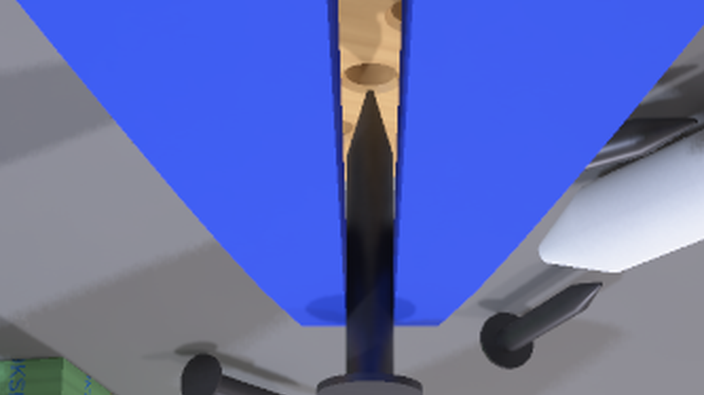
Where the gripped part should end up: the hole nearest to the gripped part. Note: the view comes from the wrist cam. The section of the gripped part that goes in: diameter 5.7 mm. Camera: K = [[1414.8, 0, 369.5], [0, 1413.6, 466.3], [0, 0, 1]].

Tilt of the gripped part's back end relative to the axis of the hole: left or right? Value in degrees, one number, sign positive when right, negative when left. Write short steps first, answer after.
Tip at (370, 91)
30 mm back along its center line: (369, 324)
If it were straight, that would be at (370, 324)
The difference has a component of 0.4 px left
At about 8.47 px/mm, that's 0.4 / 8.47 = 0.0 mm
Its back end leans asin(0.0 / 30) = 0° that way
=> 0
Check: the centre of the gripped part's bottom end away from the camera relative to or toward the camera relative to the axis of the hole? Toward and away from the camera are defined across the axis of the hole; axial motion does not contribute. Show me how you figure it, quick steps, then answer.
Tip at (370, 91), hole at (370, 79)
Gap along the axis ≈ 2.7 mm
Pushed straight in, it lands at (370, 70)
Its miss has a component of 8.2 px toward the camera
Scale that way ≈ 3.95 px/mm
Offset = 8.2 / 3.95 = 2.1 mm
=> toward
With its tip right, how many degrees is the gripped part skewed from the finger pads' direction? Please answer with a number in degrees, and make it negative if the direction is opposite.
0
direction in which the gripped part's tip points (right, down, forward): [0.00, -0.98, 0.22]
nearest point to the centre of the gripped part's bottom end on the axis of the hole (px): (370, 99)
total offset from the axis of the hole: 2.1 mm
